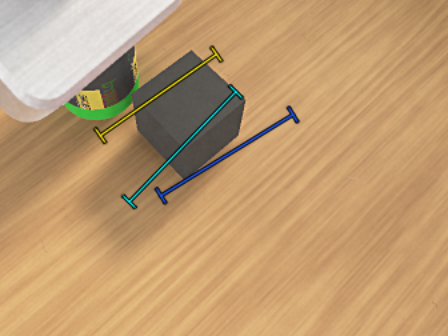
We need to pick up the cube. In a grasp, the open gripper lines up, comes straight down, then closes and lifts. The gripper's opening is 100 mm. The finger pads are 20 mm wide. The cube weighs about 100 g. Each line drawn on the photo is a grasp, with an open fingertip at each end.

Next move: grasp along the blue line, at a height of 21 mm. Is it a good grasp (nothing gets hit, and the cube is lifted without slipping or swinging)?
No
